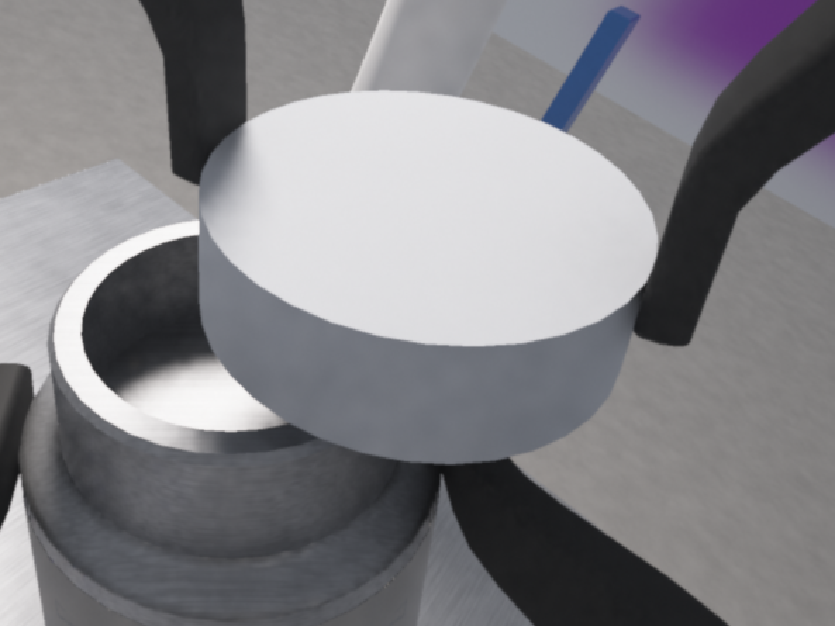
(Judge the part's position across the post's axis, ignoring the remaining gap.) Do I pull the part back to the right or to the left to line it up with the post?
left
